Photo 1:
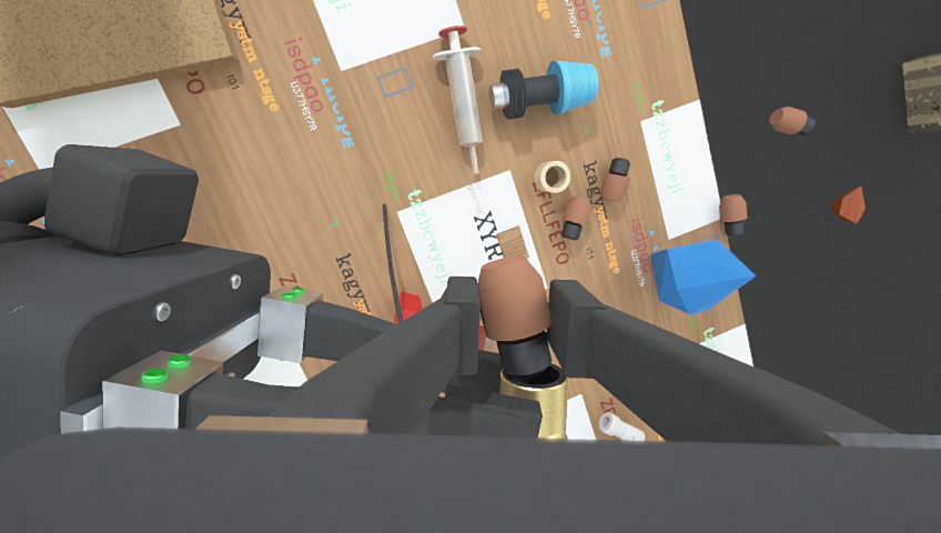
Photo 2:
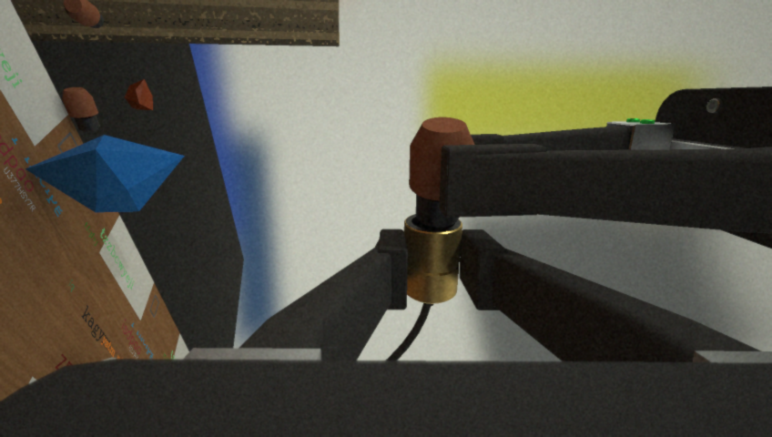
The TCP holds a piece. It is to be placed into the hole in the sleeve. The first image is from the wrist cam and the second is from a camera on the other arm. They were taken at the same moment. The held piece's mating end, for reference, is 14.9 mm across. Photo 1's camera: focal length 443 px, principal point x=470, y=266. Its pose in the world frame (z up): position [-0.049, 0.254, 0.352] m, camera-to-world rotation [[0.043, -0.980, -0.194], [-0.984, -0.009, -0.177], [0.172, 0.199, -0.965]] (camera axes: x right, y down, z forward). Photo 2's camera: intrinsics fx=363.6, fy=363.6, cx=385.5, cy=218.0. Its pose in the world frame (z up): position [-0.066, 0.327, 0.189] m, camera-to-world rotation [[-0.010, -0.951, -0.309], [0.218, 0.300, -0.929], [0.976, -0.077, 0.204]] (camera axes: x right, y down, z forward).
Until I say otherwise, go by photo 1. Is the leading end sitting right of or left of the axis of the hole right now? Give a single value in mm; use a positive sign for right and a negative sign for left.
-1.6
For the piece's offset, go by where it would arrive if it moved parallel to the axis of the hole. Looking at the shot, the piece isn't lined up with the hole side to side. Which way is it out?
Left
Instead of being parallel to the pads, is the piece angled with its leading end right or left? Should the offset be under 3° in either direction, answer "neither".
Right
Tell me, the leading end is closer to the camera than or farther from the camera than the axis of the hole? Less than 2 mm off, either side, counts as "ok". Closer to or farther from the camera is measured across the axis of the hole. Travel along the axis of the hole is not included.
ok
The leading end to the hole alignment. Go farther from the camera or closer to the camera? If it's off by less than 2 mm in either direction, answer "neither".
neither
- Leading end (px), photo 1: x=528, y=370
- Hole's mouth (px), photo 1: x=534, y=373
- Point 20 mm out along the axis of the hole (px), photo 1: x=535, y=310
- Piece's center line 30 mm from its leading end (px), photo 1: x=506, y=275
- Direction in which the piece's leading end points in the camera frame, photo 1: [0.24, 0.96, 0.17]
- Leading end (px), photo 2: x=436, y=219
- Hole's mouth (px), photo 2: x=433, y=221
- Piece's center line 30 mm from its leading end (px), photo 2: x=443, y=137
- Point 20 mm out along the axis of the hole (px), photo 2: x=435, y=165
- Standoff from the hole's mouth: 1.3 mm
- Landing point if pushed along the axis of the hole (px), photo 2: x=436, y=223
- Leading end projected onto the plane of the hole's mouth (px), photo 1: x=528, y=374
